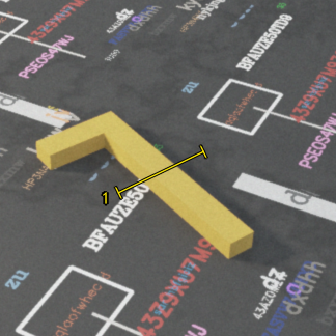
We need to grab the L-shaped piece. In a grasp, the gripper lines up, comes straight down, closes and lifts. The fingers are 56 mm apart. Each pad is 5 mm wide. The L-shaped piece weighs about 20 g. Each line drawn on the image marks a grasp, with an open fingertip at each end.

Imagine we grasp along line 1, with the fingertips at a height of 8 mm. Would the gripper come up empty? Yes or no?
No
